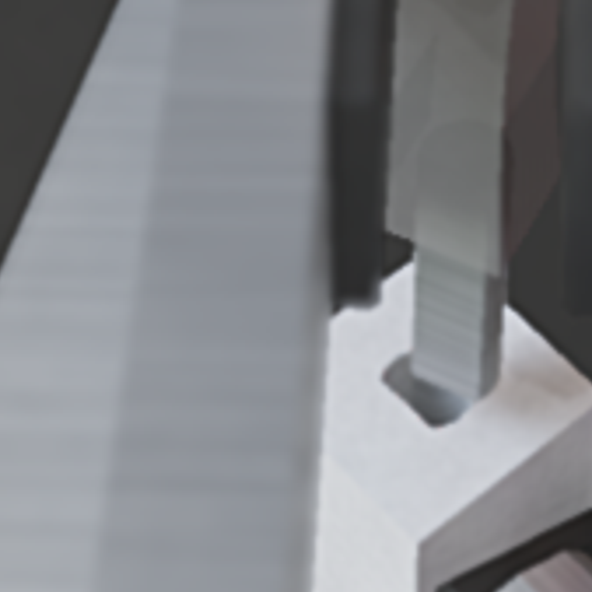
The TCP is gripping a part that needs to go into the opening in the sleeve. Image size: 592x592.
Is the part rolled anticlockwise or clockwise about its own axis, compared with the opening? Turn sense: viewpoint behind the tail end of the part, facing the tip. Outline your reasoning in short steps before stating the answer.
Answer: Across its tip, its midline runs from (416, 352) to (496, 387)
Matched to the opening, that would run from (426, 341) to (486, 399)
So it's rolled about 22° anticlockwise
Final answer: anticlockwise
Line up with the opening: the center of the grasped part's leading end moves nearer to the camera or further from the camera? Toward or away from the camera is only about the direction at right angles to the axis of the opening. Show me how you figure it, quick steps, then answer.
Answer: Tip at (456, 370), opening at (428, 386)
Gap along the axis ≈ 4.5 mm
Pushed straight in, it lands at (454, 419)
Its miss has a component of 32.3 px nearer to the camera
Scale that way ≈ 16.26 px/mm
Offset = 32.3 / 16.26 = 2.0 mm
Final answer: further
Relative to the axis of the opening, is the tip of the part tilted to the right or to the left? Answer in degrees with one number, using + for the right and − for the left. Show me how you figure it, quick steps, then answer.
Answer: Tip at (456, 370)
20 mm back along its center line: (467, 124)
If it were straight, that would be at (464, 120)
The difference has a component of 2.6 px to the right
At about 21.43 px/mm, that's 2.6 / 21.43 = 0.1 mm
Its tail end leans asin(0.1 / 20) = 0° that way
Final answer: 0
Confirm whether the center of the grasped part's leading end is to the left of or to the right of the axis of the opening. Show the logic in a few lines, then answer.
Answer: Tip at (456, 370), opening at (428, 386)
Gap along the axis ≈ 4.5 mm
Pushed straight in, it lands at (454, 419)
Its miss has a component of 27.3 px to the right
Scale that way ≈ 19.07 px/mm
Offset = 27.3 / 19.07 = 1.4 mm
Final answer: right
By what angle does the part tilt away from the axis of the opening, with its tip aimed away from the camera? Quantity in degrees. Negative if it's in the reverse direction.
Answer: 1
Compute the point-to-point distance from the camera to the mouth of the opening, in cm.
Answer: 16.2 cm
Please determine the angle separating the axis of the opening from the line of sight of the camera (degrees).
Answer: 34°
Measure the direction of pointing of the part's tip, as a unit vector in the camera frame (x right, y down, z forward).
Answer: [-0.04, 0.73, 0.68]
